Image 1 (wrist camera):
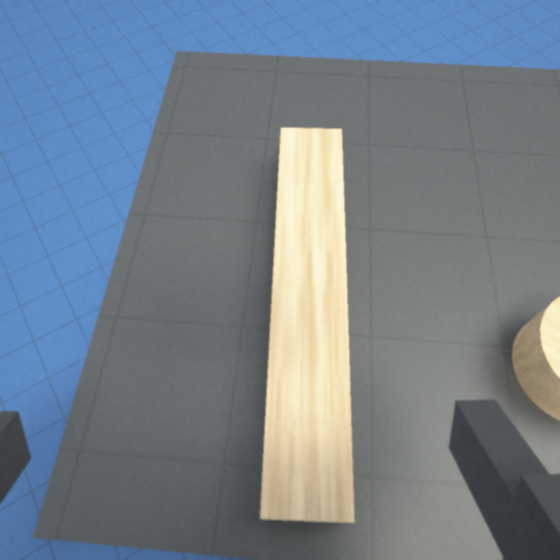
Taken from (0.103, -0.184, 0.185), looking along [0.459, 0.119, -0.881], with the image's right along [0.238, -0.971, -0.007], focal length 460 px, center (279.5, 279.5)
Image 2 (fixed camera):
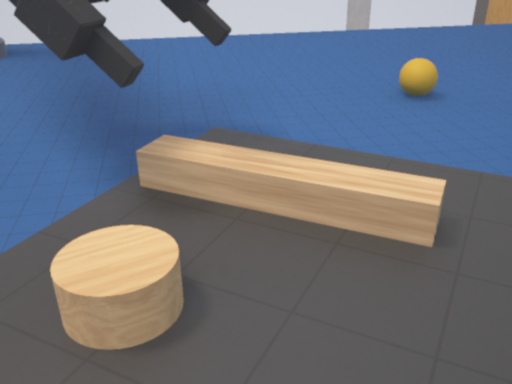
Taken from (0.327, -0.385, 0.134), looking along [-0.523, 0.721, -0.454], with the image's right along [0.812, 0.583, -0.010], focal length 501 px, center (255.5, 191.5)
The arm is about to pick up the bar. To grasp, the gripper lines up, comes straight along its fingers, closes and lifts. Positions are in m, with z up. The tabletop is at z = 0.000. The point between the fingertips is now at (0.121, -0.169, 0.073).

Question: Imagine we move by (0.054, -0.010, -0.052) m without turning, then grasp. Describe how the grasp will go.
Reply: It's held firmly, and lifts cleanly.
